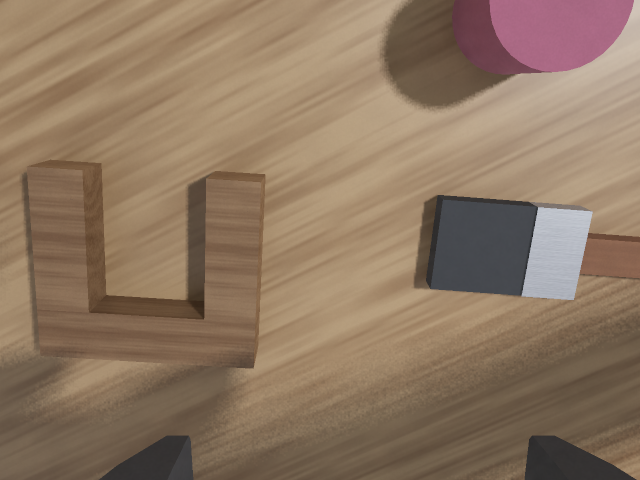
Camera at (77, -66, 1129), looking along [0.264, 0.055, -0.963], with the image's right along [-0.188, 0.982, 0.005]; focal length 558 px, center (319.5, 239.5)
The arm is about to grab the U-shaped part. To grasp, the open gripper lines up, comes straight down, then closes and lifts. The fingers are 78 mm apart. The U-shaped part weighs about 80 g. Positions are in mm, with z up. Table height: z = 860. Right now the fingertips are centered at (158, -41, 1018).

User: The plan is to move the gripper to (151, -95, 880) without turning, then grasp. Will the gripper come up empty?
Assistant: No
